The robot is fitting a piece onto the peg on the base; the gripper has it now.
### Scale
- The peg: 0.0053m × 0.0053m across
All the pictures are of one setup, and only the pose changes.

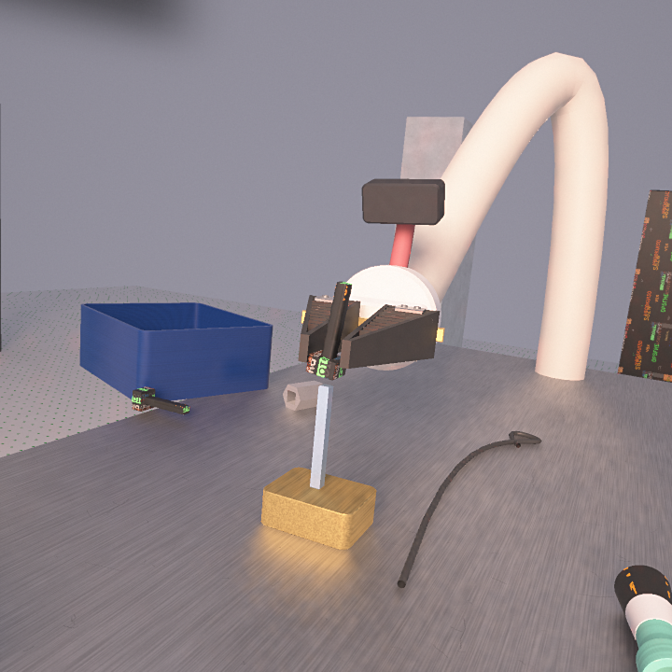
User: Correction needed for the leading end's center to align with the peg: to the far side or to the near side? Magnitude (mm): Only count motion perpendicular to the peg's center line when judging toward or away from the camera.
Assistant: 0.7 mm to the near side
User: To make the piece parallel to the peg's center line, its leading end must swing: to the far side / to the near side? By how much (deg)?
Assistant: 3 deg to the near side
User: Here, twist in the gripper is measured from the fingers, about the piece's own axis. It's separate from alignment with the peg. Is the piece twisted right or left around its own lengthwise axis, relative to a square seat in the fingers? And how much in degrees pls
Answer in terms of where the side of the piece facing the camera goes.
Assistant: 11 deg left
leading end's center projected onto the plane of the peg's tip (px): (324, 384)

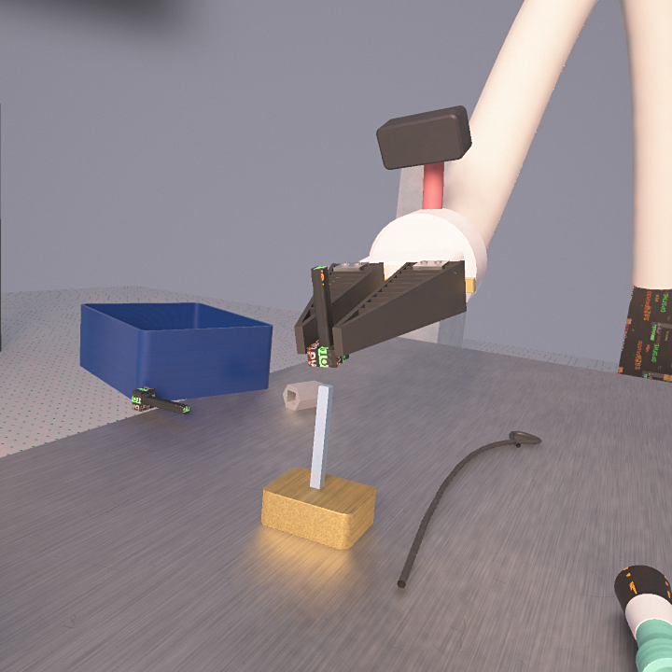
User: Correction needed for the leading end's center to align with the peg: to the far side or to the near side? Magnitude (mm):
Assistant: 6.8 mm to the far side
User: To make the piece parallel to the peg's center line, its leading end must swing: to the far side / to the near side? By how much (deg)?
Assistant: 7 deg to the near side
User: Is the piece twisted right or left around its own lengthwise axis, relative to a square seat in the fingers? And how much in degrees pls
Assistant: 0 deg
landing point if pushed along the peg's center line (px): (326, 389)

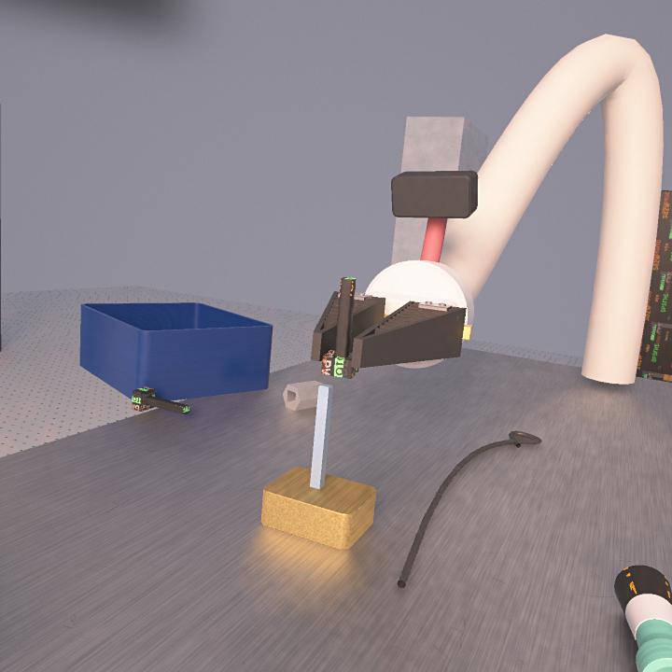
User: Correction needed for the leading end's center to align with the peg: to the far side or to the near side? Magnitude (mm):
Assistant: 5.8 mm to the far side
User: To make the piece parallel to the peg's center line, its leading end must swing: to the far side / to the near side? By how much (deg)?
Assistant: 2 deg to the near side
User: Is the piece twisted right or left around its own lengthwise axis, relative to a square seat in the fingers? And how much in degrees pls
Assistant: 5 deg right
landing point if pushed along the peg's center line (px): (338, 389)

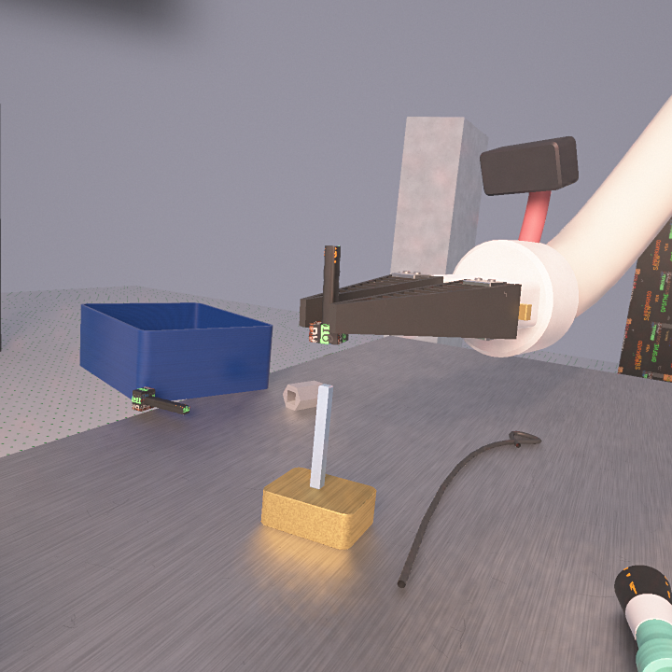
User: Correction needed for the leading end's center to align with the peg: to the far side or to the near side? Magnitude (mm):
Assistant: 1.5 mm to the far side
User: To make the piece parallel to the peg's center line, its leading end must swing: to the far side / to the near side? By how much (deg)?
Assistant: 0 deg
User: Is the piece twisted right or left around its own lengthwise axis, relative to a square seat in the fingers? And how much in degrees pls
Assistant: 23 deg right
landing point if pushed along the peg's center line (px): (324, 386)

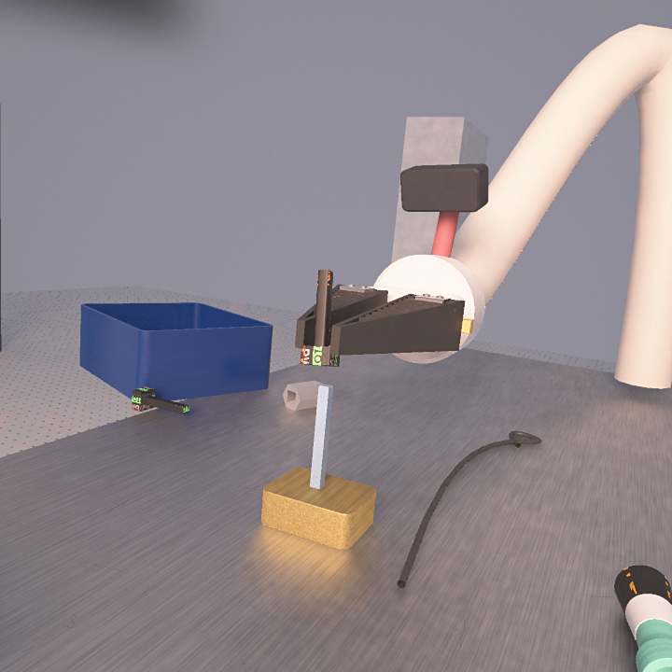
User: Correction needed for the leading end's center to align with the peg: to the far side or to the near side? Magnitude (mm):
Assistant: 7.1 mm to the far side
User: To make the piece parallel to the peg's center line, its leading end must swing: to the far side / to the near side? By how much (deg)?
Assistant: 14 deg to the far side
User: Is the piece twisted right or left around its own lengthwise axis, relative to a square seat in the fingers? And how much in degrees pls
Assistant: 6 deg right
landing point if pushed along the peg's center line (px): (317, 388)
